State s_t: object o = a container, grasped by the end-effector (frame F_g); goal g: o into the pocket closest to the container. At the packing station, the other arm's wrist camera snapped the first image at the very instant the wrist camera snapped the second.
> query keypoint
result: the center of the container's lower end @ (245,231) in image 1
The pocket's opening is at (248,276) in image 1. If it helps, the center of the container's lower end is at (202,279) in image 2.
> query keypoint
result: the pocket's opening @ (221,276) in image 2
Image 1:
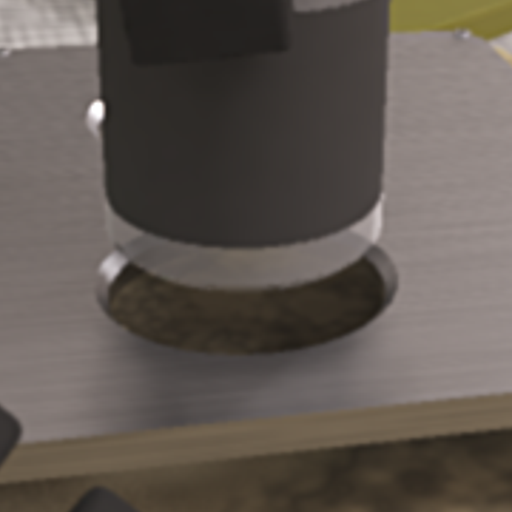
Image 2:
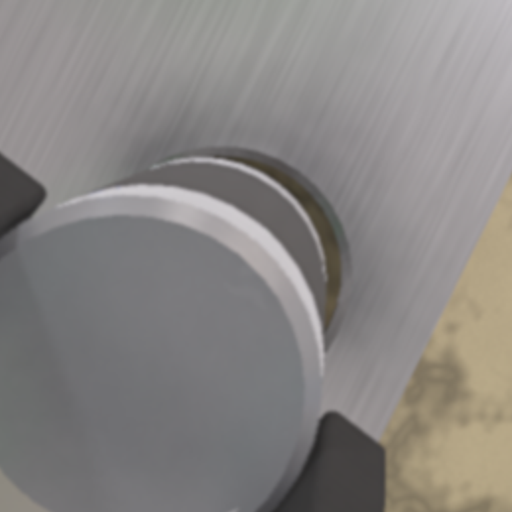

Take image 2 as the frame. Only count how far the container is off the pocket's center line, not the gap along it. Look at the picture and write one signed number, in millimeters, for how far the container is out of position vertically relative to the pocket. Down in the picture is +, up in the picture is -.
-1.1 mm

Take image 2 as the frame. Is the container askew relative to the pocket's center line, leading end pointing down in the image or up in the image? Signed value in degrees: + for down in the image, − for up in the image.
0

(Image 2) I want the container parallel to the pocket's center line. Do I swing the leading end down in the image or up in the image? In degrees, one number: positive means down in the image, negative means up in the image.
0
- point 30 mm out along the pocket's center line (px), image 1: (246,106)
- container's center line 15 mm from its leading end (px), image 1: (245,147)
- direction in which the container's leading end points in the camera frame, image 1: [-0.04, 0.92, 0.39]
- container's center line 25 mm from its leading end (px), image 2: (175,318)
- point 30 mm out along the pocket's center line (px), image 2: (191,321)
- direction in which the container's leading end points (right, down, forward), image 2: [-0.08, -0.03, 1.00]
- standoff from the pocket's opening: 7.1 mm
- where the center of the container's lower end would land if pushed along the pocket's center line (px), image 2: (209,271)
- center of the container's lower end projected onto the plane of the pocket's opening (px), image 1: (245,269)

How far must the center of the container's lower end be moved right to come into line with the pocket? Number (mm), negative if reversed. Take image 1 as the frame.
0.4
